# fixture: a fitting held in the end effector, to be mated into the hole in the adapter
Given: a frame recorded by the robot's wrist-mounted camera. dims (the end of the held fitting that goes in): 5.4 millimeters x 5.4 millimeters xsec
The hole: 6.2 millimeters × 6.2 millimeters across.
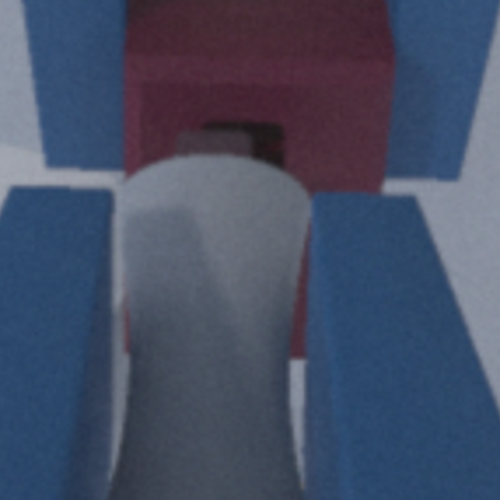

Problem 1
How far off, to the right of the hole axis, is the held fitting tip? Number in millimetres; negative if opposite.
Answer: -2.0
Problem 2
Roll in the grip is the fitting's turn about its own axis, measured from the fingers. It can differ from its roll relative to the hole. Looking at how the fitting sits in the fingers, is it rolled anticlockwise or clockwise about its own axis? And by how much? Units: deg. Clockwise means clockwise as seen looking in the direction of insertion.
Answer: 0°
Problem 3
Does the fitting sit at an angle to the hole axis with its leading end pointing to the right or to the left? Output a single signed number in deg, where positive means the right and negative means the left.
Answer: 0
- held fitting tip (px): (214, 159)
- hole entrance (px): (241, 155)
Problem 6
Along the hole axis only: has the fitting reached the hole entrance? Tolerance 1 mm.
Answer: yes
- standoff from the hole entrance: 0.5 mm
